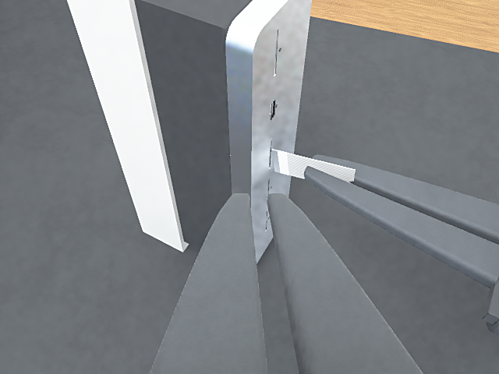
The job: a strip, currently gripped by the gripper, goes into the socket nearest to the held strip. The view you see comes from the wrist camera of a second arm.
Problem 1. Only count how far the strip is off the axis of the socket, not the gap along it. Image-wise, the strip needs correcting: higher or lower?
Higher
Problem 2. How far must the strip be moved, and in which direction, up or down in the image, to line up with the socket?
3 mm up
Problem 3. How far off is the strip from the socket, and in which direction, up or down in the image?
3 mm down
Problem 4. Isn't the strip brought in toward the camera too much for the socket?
No
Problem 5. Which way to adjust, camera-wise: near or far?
Near.
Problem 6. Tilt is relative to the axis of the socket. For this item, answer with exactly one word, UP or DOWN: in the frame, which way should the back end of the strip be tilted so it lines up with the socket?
DOWN
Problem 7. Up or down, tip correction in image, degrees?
Up 8.3°
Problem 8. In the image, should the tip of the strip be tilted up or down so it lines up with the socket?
up
